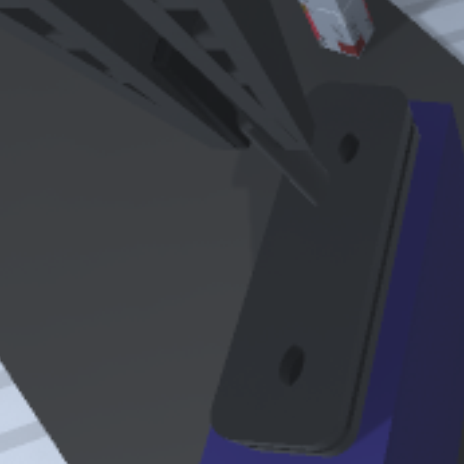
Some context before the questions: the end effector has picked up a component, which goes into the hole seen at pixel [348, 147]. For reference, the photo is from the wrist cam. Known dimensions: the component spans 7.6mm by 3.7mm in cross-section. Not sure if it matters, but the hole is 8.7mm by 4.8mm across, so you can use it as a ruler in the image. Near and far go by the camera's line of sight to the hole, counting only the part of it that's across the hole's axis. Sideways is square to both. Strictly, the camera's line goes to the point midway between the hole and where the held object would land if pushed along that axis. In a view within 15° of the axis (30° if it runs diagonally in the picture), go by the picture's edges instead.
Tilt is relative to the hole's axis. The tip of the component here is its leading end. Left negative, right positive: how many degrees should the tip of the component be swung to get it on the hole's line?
-4°
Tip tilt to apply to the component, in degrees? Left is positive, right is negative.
+4°
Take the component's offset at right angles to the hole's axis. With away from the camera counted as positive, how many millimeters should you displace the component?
21.9 mm
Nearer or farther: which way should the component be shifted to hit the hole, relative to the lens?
Farther
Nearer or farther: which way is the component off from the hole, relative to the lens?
Nearer
